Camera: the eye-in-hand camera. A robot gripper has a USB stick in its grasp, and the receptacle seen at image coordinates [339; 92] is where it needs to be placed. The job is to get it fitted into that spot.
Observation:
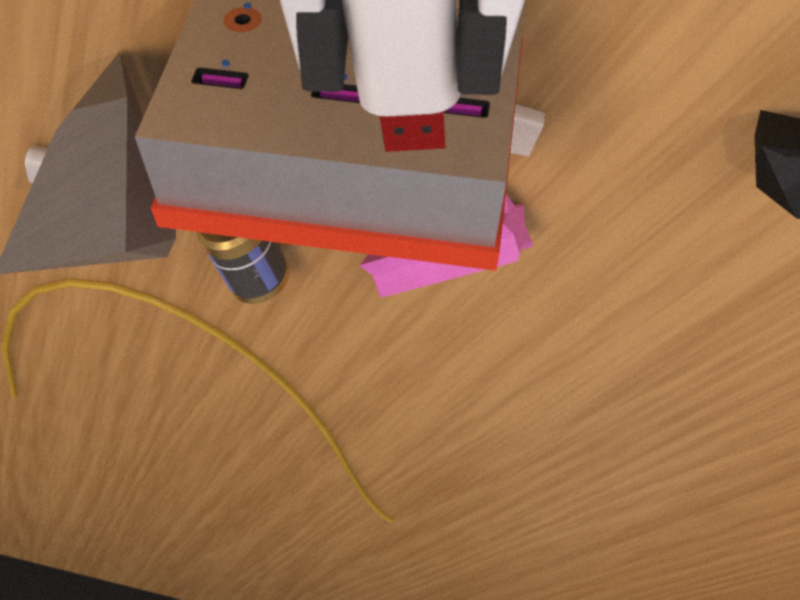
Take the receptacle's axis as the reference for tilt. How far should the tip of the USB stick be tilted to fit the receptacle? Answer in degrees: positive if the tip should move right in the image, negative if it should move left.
-7°
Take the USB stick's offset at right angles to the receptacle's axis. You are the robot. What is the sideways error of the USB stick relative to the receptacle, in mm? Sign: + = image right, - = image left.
+16.3 mm
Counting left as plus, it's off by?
-16.3 mm
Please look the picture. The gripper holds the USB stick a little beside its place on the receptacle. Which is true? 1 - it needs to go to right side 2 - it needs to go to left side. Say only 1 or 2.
2
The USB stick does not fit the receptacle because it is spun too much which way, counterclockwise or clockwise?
counterclockwise
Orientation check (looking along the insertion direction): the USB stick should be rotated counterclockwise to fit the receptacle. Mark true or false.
False
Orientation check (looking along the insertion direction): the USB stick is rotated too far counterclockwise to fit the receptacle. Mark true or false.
True
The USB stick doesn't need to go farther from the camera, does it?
Yes, it does.
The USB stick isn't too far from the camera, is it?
No, it isn't.
